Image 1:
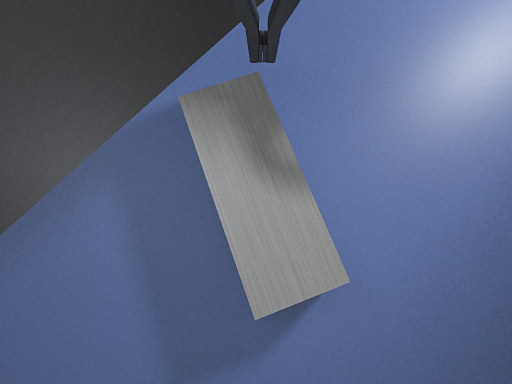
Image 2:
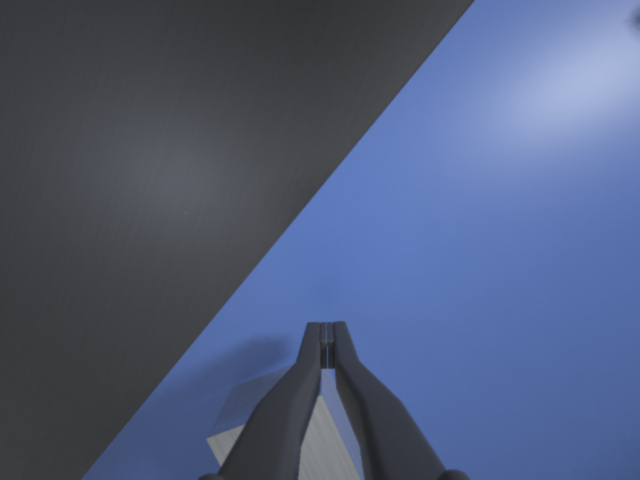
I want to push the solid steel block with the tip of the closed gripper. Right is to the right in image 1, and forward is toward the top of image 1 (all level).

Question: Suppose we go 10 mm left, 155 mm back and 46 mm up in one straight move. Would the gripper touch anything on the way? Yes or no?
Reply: Yes
